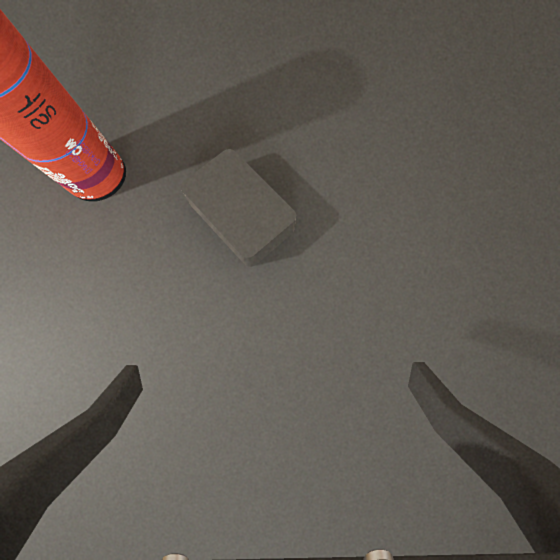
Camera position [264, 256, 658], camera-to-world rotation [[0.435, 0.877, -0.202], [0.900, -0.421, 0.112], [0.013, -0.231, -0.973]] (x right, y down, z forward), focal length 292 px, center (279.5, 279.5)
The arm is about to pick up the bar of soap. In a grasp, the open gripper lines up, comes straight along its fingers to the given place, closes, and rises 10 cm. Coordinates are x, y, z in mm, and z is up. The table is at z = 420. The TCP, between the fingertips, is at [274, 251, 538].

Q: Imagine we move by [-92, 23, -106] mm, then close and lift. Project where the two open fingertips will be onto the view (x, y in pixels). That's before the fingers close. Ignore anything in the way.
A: [188, 246] and [317, 246]

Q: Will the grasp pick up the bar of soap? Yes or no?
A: No

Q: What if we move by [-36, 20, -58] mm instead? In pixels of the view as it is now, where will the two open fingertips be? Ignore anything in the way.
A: [194, 299] and [365, 298]

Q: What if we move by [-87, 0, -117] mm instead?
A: [168, 267] and [294, 266]

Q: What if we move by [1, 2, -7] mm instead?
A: [153, 375] and [408, 372]

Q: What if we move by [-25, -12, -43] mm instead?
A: [138, 337] and [332, 336]
